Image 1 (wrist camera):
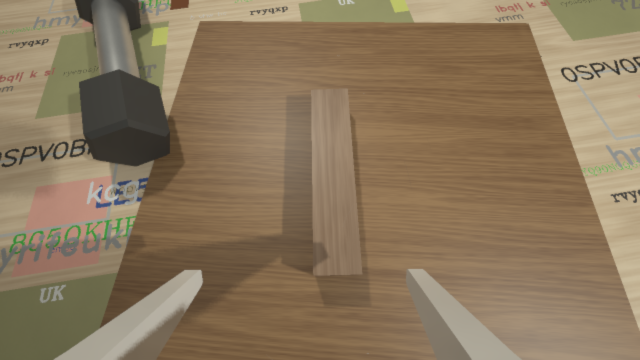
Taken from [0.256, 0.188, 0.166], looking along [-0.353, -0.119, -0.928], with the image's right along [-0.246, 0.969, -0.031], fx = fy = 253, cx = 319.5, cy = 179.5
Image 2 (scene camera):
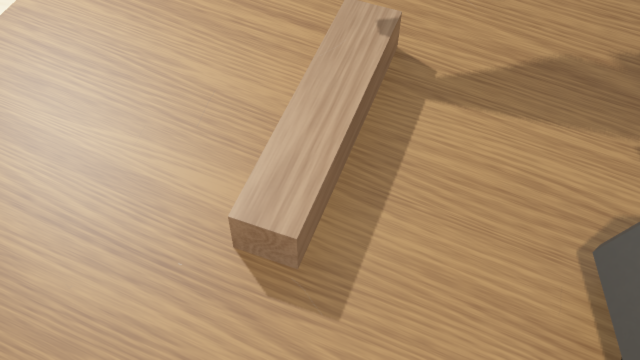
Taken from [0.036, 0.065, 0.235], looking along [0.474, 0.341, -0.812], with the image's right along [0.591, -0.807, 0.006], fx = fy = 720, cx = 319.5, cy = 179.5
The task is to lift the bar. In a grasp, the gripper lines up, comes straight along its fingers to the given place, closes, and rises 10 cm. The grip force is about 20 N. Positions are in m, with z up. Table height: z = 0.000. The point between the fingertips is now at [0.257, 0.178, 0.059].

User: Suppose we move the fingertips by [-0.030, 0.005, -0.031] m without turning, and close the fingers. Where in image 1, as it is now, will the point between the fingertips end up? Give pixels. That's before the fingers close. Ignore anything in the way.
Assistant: [330, 223]

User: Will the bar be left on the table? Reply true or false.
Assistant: true

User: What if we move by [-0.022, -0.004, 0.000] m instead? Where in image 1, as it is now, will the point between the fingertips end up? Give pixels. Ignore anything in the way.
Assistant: [307, 219]

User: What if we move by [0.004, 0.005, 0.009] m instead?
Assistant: [311, 290]
